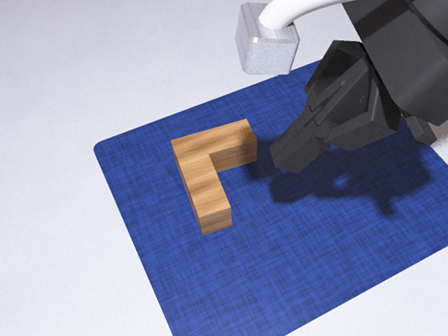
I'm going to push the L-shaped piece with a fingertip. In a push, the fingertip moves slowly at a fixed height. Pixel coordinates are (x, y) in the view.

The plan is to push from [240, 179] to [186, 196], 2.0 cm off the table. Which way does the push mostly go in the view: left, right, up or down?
left

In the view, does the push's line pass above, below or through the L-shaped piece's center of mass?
Below it

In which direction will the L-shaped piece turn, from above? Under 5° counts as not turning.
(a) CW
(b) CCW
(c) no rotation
a
